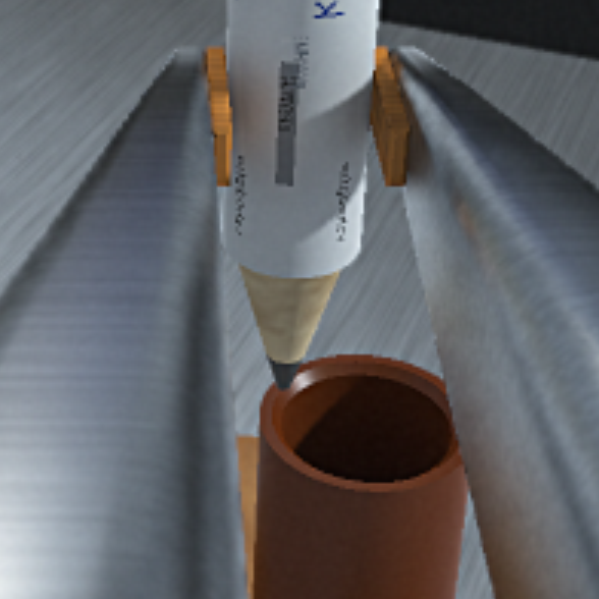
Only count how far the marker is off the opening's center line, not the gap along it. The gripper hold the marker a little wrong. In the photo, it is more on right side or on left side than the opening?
Left side
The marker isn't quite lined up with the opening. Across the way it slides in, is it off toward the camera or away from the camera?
toward
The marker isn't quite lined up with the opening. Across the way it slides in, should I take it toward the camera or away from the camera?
away
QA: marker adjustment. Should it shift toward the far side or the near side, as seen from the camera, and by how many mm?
Far side, 7.4 mm
